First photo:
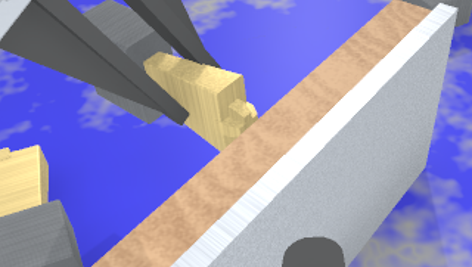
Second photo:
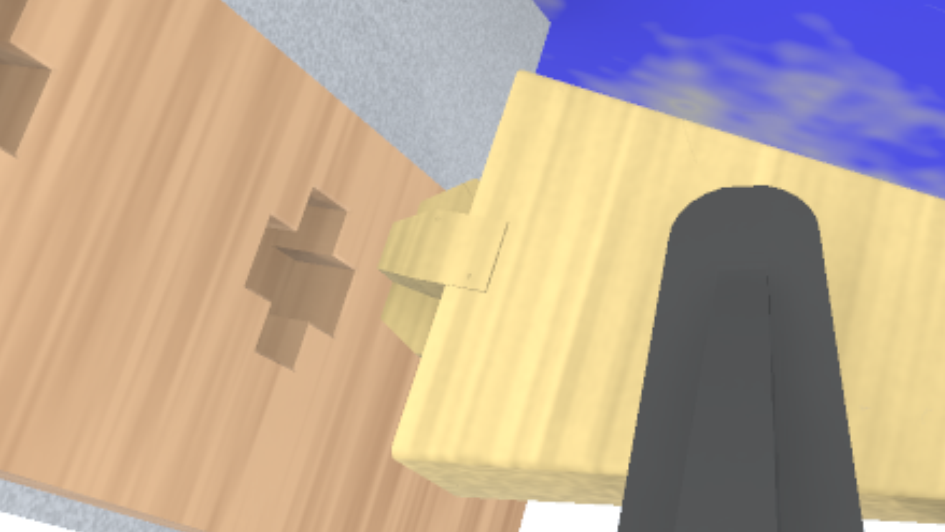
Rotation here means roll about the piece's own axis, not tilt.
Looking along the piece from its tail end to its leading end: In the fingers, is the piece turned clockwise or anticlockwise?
anticlockwise
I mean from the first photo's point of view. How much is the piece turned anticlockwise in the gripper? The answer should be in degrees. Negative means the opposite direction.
-24
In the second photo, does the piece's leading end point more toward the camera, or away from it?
away
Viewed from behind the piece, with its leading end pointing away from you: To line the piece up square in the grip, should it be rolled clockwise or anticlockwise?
clockwise
